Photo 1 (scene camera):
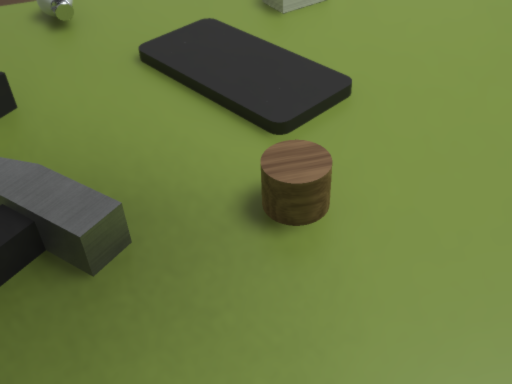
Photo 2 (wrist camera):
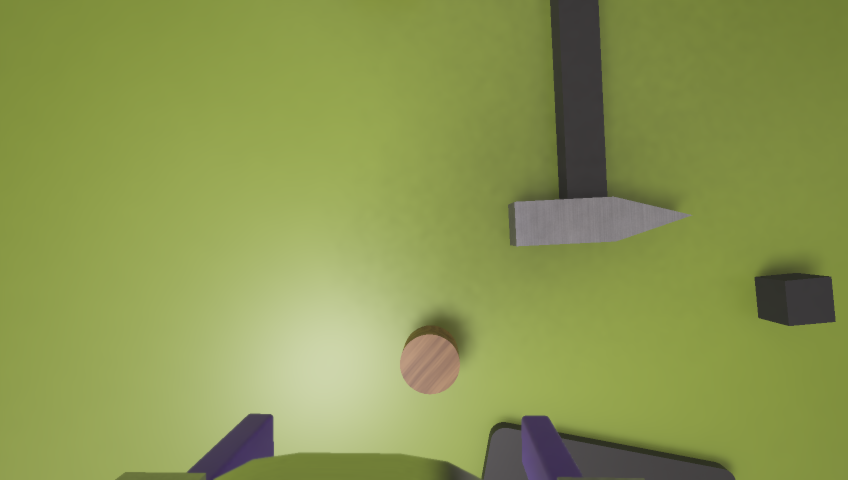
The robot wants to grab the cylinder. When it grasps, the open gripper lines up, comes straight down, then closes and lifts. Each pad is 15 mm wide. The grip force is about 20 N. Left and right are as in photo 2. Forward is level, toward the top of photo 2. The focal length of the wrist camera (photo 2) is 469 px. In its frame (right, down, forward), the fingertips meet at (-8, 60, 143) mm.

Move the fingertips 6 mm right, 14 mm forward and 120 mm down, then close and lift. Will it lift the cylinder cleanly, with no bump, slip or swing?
No

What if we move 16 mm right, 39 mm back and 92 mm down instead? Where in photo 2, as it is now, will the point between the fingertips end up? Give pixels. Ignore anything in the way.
(446, 435)

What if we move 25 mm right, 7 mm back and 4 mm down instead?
(478, 455)

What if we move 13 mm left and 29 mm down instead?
(369, 402)
